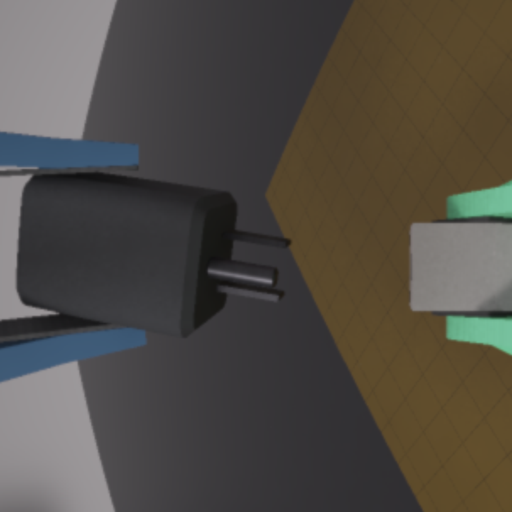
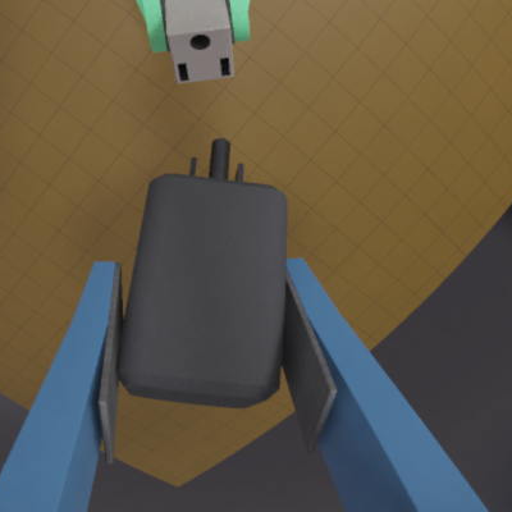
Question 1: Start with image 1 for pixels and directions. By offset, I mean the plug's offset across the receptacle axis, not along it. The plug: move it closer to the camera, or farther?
Closer

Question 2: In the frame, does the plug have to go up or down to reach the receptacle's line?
It has to go up in the frame.

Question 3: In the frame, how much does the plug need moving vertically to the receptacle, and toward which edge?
1.4 mm, toward the top edge

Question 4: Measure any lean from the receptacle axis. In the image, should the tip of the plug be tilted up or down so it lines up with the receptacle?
up

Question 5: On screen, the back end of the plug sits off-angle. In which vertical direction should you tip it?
Down

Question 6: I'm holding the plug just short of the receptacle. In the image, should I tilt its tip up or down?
Up
